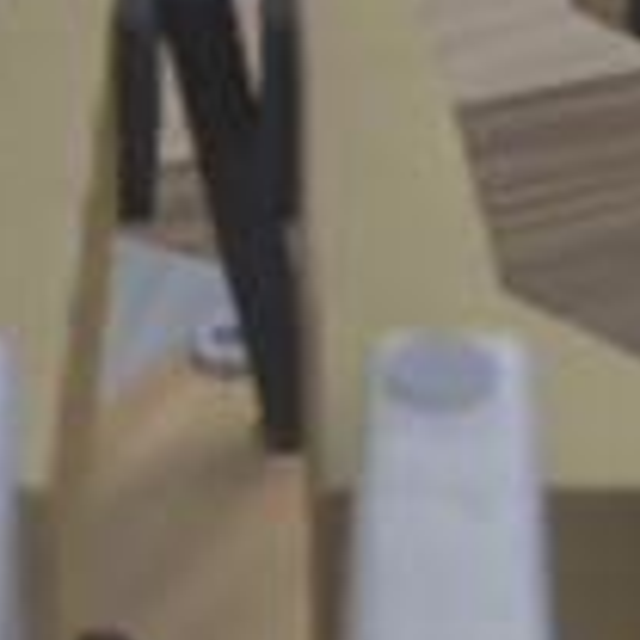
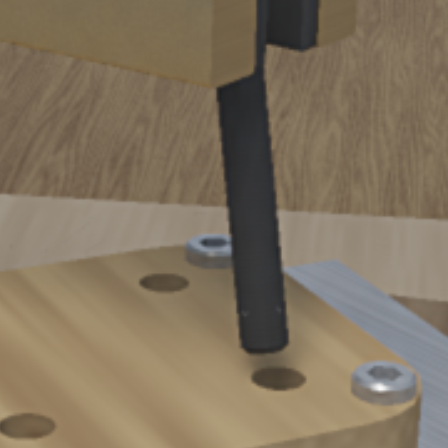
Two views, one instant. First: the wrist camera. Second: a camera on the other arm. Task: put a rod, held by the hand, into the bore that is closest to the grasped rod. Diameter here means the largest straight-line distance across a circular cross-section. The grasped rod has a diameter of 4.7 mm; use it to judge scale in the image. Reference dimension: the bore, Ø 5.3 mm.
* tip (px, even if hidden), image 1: (293, 413)
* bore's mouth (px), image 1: (286, 432)
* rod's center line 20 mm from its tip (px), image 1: (247, 221)
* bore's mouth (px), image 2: (278, 378)
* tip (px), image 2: (265, 351)
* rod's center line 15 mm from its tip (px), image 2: (251, 195)
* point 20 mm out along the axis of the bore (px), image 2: (287, 182)
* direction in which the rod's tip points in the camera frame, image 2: [0.10, 0.98, 0.15]
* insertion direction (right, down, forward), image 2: [-0.02, 0.90, 0.42]
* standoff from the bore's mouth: 2.7 mm
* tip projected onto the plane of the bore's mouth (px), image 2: (264, 376)
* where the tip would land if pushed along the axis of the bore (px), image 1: (293, 444)
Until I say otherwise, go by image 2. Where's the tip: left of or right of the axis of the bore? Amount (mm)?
1.3 mm left
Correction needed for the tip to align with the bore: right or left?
right
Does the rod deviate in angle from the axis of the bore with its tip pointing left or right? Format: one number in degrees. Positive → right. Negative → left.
+8
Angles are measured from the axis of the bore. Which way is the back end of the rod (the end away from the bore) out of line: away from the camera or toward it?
Away from the camera
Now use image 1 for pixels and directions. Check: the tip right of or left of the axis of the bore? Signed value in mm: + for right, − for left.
+0.5
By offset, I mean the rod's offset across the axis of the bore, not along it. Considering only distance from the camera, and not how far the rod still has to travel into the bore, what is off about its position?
It is too close to the camera
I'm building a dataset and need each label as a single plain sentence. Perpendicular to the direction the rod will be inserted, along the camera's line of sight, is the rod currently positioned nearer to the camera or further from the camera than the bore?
It is positioned nearer to the camera.
